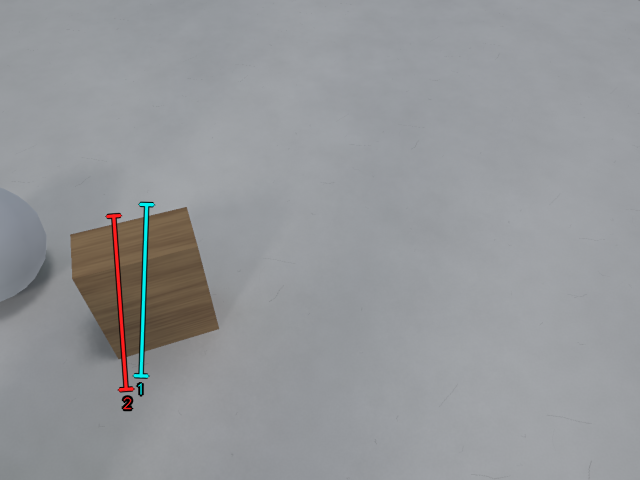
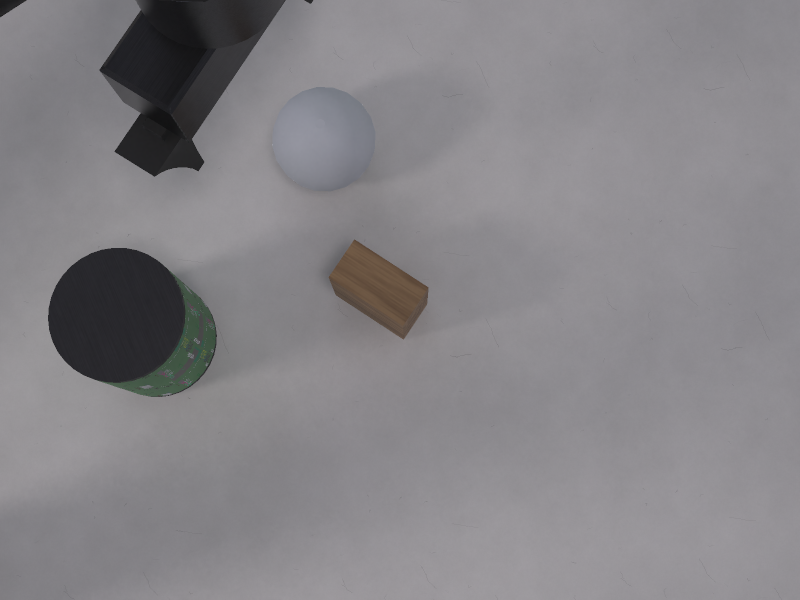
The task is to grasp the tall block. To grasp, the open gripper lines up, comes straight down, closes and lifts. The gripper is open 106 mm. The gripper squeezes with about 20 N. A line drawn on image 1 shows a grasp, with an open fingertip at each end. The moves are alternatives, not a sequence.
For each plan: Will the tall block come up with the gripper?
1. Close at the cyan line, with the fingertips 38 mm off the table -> Yes.
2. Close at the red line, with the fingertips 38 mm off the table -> Yes.
